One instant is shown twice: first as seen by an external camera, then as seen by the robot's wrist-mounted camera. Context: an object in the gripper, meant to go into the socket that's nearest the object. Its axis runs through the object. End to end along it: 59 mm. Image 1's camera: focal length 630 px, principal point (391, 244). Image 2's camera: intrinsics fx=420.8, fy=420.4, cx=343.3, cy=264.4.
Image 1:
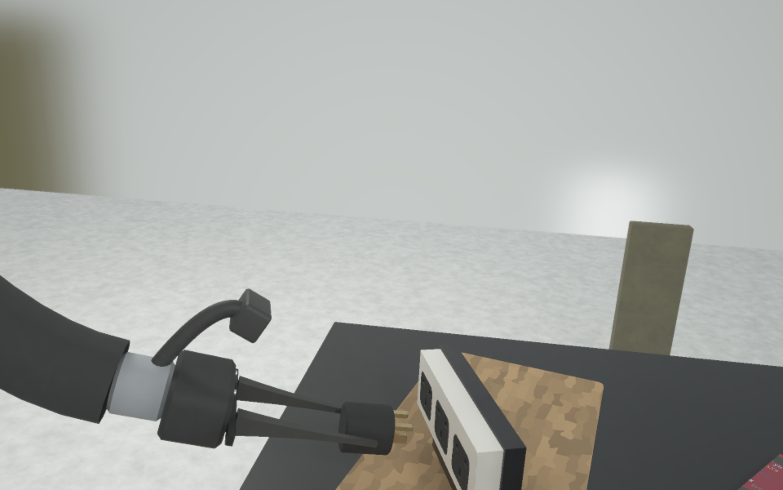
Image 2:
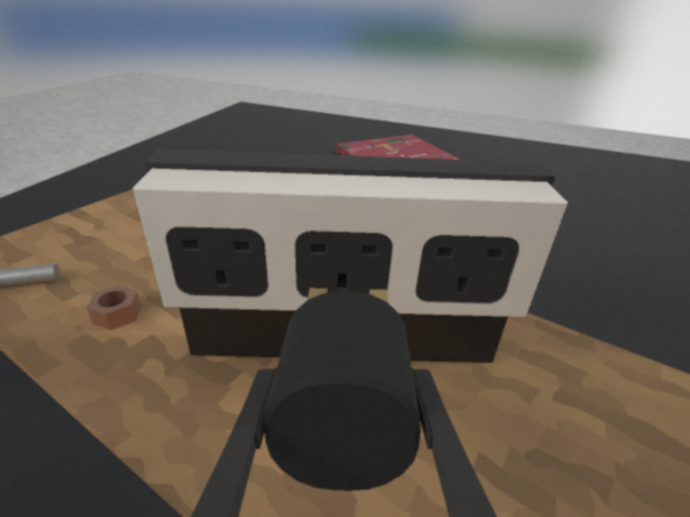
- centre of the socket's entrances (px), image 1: (441, 427)
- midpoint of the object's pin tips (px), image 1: (407, 430)
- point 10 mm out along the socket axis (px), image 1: (430, 427)
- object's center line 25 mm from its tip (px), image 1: (380, 429)
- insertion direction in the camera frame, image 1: [0.98, -0.02, 0.21]
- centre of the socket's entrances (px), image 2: (343, 267)
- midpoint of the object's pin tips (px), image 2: (348, 314)
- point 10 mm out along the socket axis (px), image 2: (343, 281)
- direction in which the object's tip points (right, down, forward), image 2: [0.04, -0.45, 0.89]
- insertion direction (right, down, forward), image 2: [0.00, -0.56, 0.83]
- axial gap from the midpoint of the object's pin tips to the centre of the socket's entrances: 31 mm
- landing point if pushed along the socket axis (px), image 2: (347, 267)
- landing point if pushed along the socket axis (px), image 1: (442, 428)
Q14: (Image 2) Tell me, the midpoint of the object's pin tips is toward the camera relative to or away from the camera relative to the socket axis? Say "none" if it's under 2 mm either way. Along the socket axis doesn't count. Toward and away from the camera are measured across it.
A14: none
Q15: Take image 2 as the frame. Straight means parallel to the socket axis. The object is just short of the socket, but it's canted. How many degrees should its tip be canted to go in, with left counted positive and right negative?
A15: +2°
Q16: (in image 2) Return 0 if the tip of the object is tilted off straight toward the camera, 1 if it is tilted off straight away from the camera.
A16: 1
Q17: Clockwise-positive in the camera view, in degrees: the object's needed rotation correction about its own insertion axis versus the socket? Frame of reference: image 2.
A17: 2°
